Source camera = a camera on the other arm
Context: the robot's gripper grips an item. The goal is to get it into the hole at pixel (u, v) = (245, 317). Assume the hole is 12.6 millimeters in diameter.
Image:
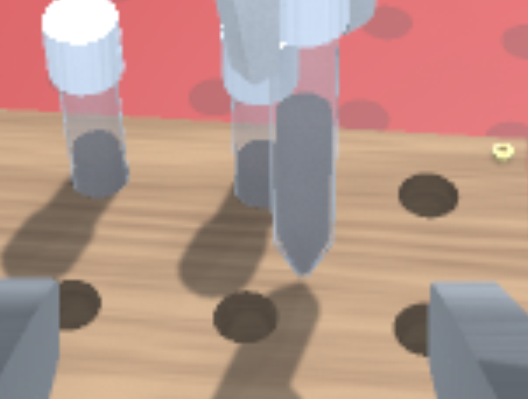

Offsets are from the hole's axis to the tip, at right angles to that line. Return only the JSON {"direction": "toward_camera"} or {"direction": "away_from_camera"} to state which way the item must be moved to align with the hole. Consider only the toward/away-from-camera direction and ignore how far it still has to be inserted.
{"direction": "toward_camera"}
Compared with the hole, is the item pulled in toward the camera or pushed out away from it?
Pushed out
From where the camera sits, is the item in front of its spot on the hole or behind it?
behind
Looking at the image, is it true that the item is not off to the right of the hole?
No
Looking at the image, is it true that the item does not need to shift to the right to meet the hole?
Yes
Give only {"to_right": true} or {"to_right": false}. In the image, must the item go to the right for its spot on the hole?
{"to_right": false}
